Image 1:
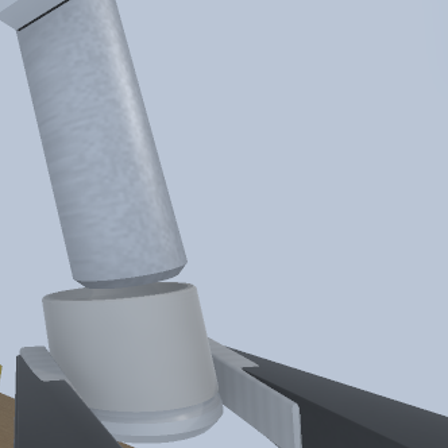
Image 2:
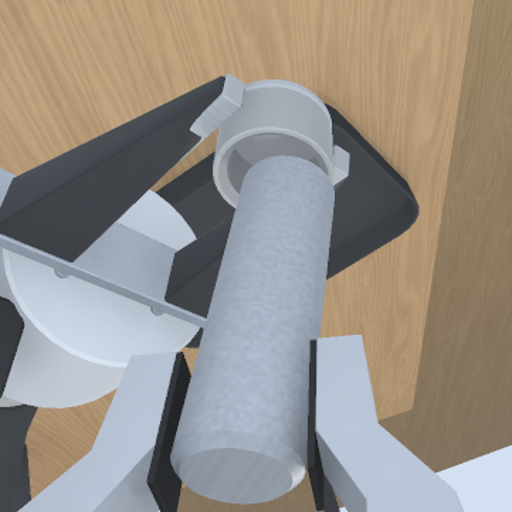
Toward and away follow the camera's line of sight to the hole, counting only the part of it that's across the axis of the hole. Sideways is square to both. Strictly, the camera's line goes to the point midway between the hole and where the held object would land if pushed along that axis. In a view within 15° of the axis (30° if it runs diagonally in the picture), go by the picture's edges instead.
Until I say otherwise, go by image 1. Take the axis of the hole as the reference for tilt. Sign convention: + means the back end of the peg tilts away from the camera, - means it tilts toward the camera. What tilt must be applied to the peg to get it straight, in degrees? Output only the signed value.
+4
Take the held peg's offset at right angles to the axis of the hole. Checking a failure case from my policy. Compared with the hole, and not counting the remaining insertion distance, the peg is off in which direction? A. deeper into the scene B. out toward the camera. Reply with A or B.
A
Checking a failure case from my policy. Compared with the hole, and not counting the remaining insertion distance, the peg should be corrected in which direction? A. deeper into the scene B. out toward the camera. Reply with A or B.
B
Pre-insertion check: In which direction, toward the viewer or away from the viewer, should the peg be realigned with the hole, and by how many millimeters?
Toward the viewer, 2.7 mm
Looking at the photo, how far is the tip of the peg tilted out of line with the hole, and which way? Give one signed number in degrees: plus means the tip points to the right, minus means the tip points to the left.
3°
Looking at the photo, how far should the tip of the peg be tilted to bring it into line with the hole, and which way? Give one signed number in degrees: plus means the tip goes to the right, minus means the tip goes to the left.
-3°
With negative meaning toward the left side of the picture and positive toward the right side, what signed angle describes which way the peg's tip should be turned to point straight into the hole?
-3°
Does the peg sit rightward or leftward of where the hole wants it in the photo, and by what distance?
Rightward, 3.5 mm
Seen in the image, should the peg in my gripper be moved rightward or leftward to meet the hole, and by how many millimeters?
Leftward, 3.5 mm
